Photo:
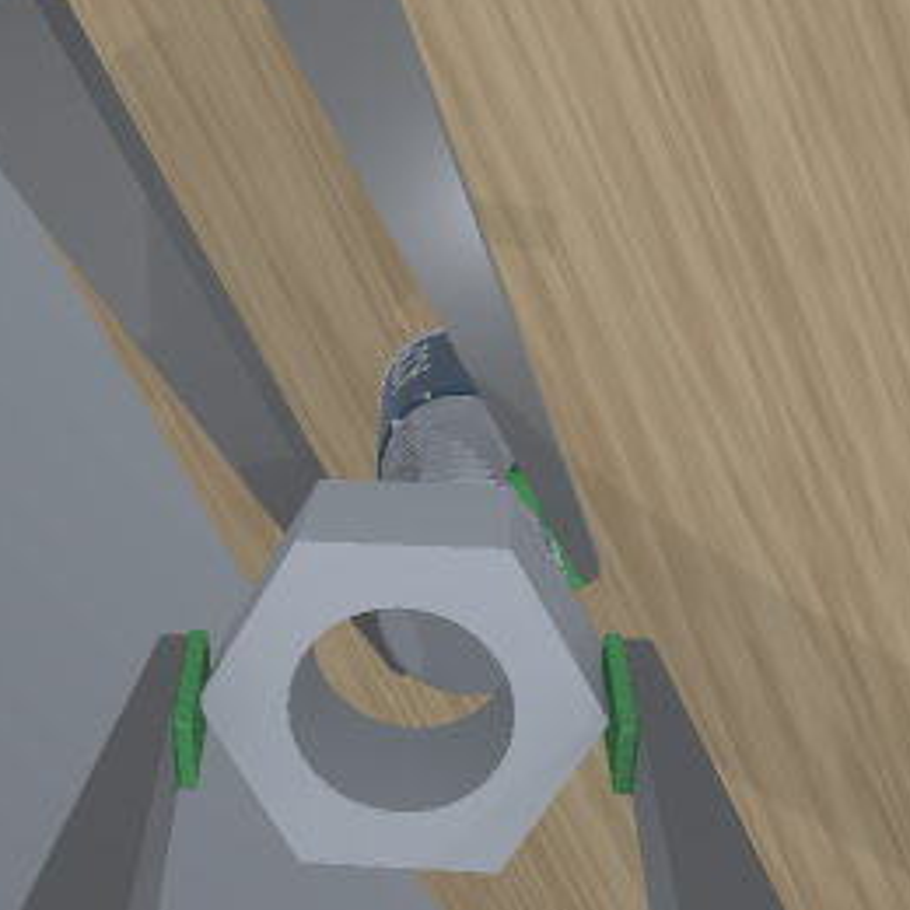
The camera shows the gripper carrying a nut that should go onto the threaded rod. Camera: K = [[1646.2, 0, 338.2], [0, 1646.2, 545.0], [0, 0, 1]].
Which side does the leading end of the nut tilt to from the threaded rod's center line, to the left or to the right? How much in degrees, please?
right, 4.0 deg
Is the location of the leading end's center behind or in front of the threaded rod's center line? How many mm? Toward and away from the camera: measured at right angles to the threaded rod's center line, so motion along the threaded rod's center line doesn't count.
behind, 1.0 mm
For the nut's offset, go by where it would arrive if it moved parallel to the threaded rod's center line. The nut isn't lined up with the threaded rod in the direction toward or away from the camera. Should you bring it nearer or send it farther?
Nearer
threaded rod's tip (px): (472, 611)
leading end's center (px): (413, 635)
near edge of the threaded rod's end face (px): (469, 526)
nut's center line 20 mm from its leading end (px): (400, 711)
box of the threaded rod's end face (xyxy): [383, 527, 562, 691]
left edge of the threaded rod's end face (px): (382, 614)
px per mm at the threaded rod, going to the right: 8.3
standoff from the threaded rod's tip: 4.3 mm
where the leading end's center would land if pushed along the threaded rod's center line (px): (413, 620)
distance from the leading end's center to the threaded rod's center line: 7.2 mm
